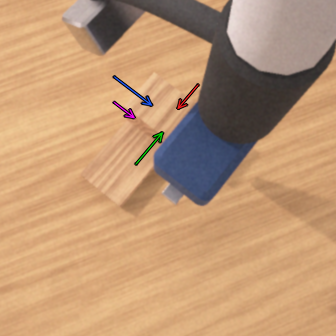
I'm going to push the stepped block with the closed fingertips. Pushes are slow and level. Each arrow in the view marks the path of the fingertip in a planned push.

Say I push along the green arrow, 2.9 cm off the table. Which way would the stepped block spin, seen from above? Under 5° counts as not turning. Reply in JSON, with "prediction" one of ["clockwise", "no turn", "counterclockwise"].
{"prediction": "counterclockwise"}
